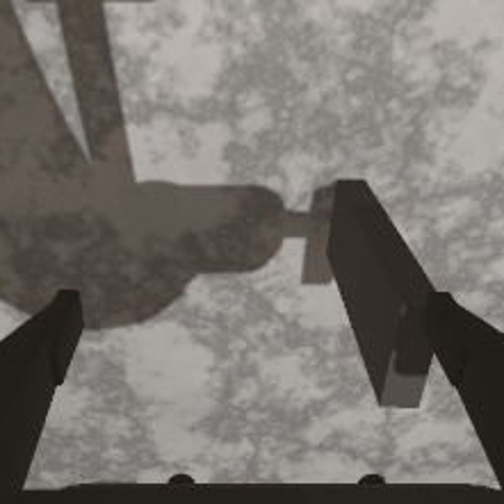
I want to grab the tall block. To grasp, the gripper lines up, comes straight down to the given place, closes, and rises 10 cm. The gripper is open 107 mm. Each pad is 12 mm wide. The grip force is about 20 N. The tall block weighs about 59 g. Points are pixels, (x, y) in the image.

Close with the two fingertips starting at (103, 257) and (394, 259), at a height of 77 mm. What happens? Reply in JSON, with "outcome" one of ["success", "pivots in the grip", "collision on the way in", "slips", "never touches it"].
{"outcome": "collision on the way in"}
